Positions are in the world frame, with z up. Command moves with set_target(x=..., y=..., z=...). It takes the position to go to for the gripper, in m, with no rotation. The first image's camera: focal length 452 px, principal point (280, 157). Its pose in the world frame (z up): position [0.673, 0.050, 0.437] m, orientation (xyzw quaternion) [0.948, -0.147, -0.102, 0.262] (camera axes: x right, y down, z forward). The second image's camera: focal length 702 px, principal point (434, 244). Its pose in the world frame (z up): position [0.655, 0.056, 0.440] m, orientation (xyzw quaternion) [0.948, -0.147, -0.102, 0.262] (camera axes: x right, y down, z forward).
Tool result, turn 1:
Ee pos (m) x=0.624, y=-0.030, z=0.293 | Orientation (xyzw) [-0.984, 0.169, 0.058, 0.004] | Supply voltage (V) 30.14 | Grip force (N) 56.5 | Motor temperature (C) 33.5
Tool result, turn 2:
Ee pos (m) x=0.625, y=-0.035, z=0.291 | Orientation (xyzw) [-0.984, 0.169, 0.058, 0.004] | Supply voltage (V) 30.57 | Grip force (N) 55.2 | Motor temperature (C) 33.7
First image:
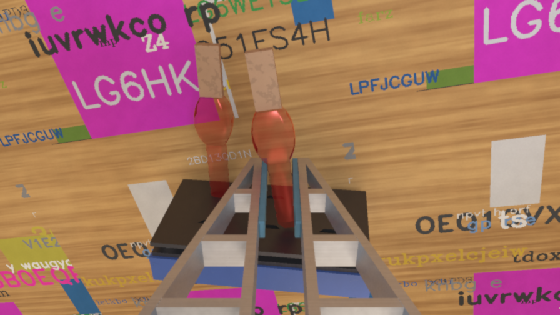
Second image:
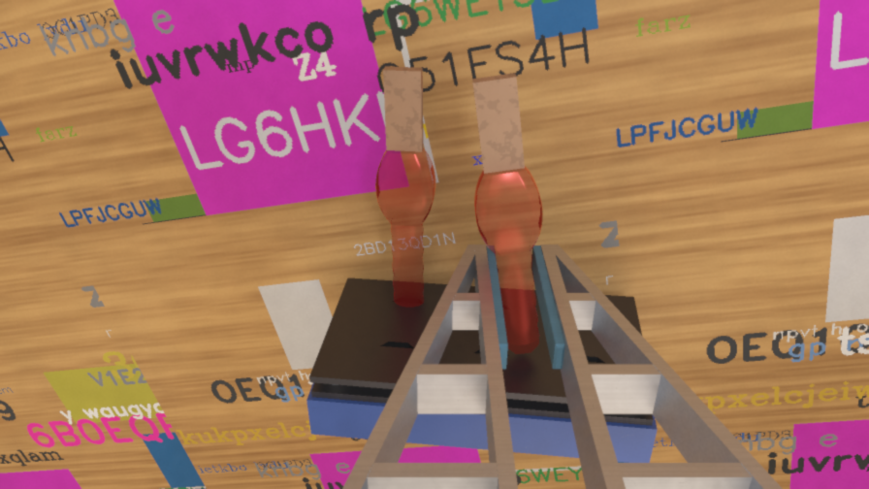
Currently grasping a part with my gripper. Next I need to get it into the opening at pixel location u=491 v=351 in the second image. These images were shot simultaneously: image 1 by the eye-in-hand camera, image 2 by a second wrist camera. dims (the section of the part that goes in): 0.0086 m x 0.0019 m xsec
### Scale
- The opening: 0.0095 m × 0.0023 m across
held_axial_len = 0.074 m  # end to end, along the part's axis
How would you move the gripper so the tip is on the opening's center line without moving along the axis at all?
set_target(x=0.617, y=-0.032, z=0.291)

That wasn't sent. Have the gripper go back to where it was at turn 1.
set_target(x=0.624, y=-0.030, z=0.293)
